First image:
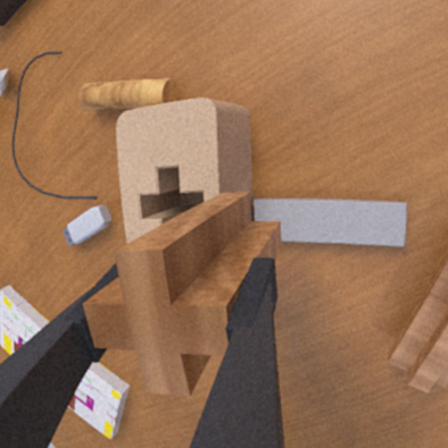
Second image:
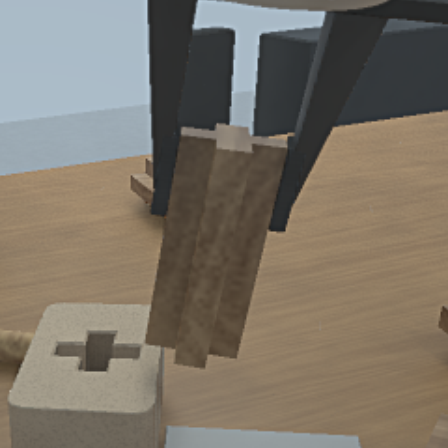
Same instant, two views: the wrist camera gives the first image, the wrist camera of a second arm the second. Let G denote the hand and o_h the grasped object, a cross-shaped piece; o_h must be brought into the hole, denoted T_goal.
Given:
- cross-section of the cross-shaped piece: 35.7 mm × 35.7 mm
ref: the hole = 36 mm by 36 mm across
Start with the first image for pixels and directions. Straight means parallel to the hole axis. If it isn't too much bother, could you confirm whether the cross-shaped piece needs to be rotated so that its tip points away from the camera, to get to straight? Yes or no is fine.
No
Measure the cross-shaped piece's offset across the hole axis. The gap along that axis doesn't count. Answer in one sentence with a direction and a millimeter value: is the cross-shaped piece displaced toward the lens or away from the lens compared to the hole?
It is displaced 32.0 mm toward the lens.
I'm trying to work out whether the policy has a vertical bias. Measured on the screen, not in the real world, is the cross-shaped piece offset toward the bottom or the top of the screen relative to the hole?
Bottom
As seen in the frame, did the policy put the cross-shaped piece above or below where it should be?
Below
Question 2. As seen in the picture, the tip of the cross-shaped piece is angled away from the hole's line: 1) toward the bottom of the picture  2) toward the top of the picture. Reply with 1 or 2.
2
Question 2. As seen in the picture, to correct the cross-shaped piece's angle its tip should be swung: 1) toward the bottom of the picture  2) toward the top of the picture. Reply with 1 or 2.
1
